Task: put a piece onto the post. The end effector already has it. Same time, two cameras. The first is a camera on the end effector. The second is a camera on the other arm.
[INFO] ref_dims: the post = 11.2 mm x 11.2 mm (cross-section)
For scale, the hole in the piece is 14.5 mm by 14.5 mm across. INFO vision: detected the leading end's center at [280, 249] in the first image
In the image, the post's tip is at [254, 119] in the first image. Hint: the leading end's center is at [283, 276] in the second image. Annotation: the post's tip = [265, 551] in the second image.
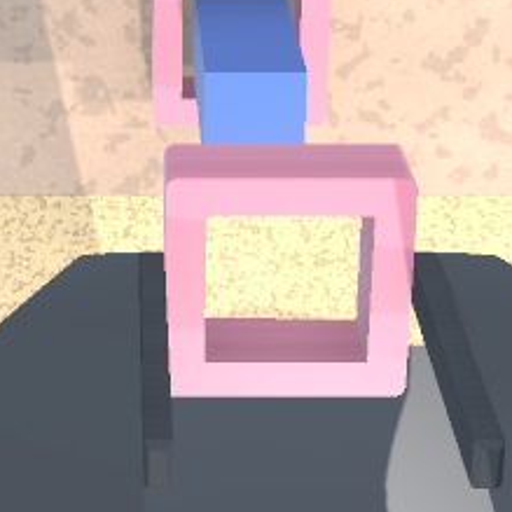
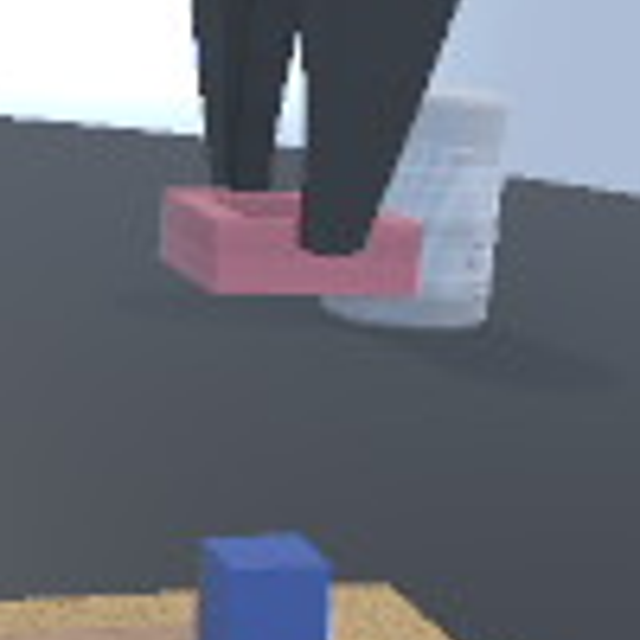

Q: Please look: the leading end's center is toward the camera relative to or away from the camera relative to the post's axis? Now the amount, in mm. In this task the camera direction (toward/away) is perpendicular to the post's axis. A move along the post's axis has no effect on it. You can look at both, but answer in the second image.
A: 0.1 mm toward
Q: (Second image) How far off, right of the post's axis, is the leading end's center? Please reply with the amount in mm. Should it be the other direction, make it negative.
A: -0.4
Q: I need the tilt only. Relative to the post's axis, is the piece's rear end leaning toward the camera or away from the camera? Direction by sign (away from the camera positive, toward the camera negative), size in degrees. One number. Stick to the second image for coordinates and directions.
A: 0
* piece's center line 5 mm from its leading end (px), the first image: [285, 276]
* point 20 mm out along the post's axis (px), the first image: [270, 203]
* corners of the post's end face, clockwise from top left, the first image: [204, 71], [307, 71], [303, 165], [203, 165]
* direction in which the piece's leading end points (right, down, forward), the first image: [0.00, -0.32, 0.95]
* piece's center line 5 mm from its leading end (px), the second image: [288, 228]
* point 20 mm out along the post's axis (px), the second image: [280, 370]
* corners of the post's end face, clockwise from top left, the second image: [200, 537], [298, 534], [331, 565], [230, 569]
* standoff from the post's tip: 30.1 mm
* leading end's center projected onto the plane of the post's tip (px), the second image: [261, 551]
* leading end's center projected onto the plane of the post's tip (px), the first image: [255, 115]
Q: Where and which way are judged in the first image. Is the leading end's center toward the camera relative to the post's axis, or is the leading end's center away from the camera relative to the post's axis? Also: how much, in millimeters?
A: 0.4 mm toward
